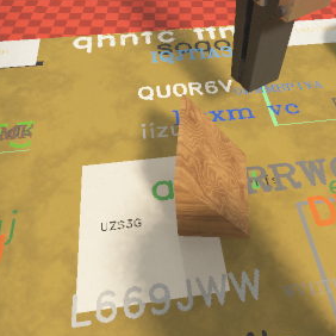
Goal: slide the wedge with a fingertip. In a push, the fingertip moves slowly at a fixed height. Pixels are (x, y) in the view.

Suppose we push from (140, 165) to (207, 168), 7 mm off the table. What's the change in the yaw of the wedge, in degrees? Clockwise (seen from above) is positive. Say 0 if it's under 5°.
45
